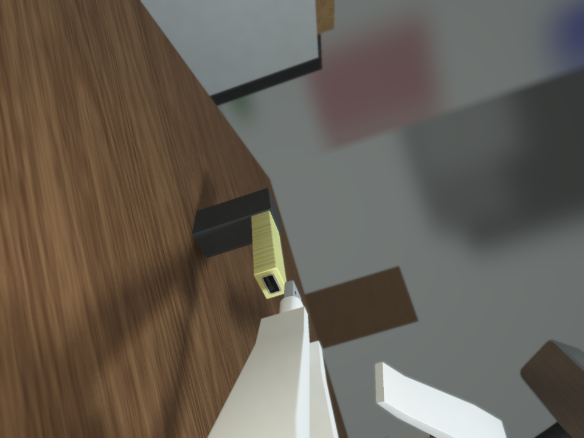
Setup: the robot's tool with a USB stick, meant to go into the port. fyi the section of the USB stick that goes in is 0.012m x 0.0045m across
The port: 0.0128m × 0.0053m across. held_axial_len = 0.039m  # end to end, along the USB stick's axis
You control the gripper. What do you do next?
Swing the USB stick's rear end 7° right and 9° to the far side, pivoting on its tip. Shift the USB stick 10.3 mm left and 5.9 mm to the far side. Then slide it straight in.

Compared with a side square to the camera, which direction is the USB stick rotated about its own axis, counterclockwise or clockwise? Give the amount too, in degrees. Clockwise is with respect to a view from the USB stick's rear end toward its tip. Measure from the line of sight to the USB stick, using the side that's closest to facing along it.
20° counterclockwise
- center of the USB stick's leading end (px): (292, 290)
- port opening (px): (271, 284)
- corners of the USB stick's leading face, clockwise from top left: (284, 282), (293, 279), (301, 298), (292, 300)
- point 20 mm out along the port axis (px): (274, 315)
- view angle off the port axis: 47°
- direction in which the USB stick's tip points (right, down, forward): [0.01, -0.45, 0.89]
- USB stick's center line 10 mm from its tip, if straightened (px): (295, 306)
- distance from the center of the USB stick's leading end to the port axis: 11.9 mm
